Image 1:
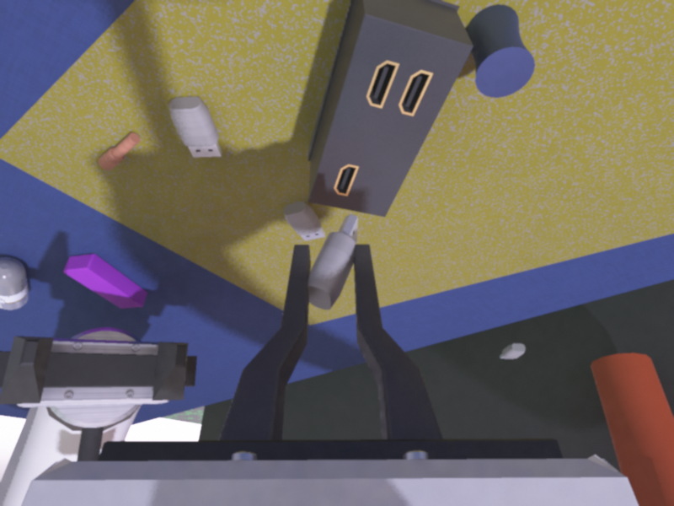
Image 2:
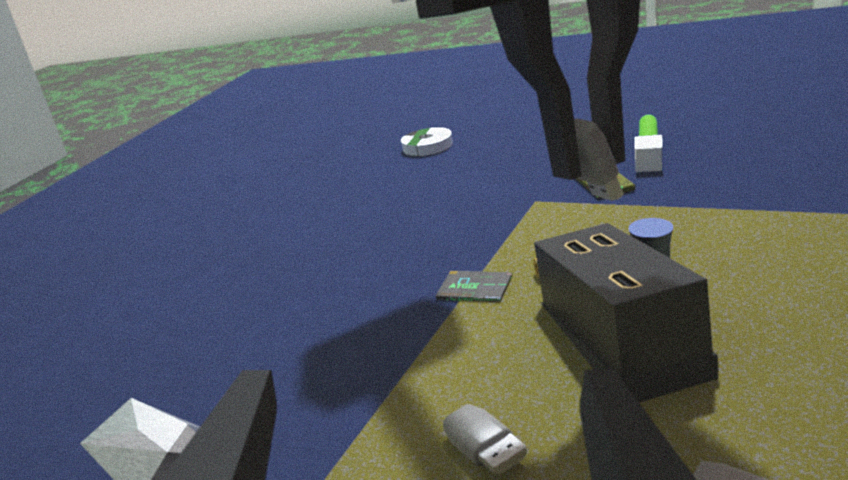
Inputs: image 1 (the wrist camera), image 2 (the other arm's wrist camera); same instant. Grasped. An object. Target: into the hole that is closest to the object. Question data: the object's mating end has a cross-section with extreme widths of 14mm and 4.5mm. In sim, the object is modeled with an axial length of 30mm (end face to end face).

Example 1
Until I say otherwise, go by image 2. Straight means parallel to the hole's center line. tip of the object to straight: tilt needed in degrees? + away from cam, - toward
-18.6°

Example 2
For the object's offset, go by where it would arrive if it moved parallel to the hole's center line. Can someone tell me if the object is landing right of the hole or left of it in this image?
It's landing left of it.

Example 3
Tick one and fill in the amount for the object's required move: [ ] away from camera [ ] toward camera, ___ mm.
Toward camera, 5.7 mm

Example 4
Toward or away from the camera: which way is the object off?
Away from the camera

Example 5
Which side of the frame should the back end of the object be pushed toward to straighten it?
Right

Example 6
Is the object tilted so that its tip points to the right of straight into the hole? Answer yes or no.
yes

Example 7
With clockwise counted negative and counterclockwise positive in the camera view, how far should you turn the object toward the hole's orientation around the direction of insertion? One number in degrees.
-15.5°

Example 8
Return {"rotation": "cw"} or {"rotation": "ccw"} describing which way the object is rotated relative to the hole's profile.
{"rotation": "ccw"}

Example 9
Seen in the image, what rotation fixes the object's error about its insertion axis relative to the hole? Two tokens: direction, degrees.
clockwise 15.5
